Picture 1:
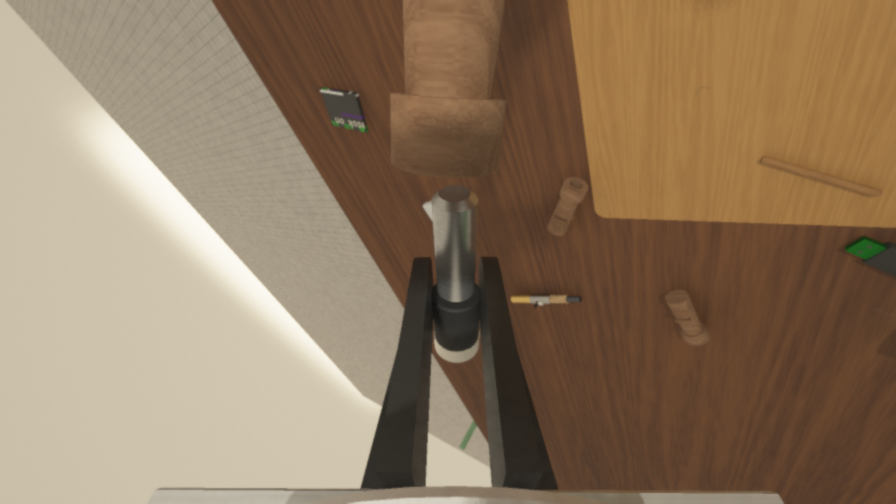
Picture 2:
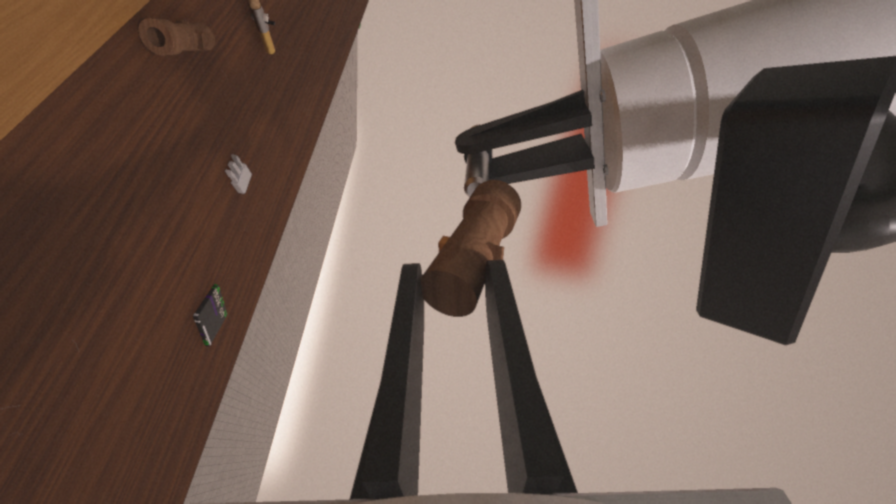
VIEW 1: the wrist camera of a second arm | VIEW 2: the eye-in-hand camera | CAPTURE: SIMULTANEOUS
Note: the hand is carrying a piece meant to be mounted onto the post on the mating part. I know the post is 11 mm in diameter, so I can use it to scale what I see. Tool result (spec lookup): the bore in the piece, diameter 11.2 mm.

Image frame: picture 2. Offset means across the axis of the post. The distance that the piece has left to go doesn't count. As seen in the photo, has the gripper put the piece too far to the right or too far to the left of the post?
It has put it too far to the right.
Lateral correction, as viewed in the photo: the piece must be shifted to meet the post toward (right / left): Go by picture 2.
Left
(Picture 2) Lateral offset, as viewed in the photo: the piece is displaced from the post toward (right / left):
Right
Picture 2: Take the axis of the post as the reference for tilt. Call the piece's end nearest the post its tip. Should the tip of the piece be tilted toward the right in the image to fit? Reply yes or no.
no
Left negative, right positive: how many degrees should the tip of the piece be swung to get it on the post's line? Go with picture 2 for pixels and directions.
-16°
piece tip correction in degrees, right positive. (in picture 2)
-16
